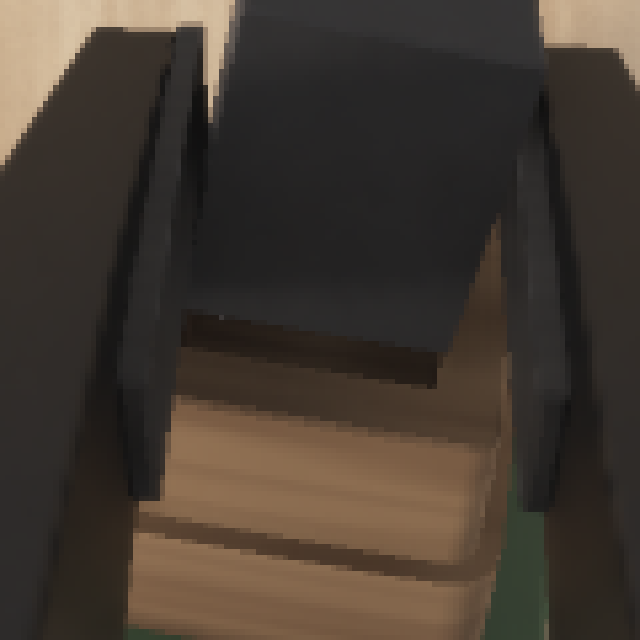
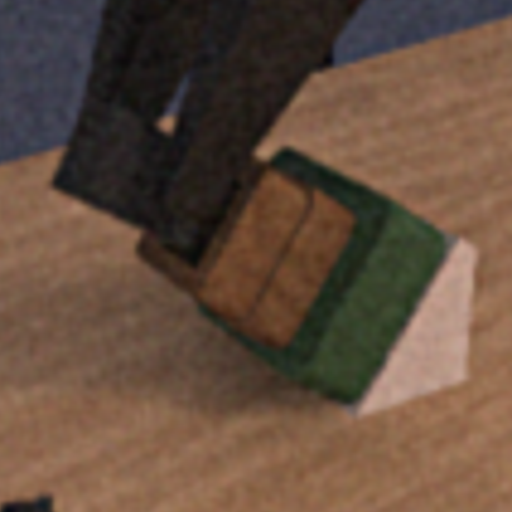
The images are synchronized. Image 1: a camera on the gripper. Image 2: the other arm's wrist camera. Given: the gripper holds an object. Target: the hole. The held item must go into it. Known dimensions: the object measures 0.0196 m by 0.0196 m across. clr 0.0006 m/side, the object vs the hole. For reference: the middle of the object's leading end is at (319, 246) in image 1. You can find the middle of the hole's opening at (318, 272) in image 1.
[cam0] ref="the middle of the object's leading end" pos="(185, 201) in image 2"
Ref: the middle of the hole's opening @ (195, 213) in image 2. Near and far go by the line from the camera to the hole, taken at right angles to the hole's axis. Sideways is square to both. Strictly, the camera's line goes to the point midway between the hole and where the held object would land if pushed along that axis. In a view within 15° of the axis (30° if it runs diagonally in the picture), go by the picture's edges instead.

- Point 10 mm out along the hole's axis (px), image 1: (328, 174)
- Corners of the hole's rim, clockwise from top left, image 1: (217, 169), (461, 210), (435, 389), (159, 342)
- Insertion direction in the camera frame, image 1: [-0.16, 0.77, 0.61]
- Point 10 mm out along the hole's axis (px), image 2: (162, 193)
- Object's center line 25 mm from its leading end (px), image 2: (88, 150)
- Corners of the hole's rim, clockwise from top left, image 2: (195, 156), (242, 184), (196, 271), (151, 239)
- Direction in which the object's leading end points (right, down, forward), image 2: [0.75, 0.25, 0.61]
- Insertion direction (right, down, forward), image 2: [0.68, 0.22, 0.70]
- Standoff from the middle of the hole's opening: 3.8 mm
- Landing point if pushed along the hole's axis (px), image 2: (198, 208)
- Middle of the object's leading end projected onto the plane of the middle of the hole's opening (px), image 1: (315, 282)
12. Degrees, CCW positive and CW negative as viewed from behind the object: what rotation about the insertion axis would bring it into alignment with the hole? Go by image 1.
-7.3°
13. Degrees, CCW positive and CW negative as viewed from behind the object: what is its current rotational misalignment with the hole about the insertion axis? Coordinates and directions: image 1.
7.3°
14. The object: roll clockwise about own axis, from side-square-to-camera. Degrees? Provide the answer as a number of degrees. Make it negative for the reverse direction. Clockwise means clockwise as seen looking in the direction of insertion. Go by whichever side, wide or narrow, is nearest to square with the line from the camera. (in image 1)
-7.9
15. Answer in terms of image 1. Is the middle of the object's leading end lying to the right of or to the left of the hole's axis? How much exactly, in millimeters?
Left, 0.2 mm
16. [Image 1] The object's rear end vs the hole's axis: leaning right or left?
Right
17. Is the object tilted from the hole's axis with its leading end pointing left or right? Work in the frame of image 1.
Left
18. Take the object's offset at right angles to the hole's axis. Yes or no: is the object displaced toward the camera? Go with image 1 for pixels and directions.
Yes
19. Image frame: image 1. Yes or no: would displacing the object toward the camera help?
No
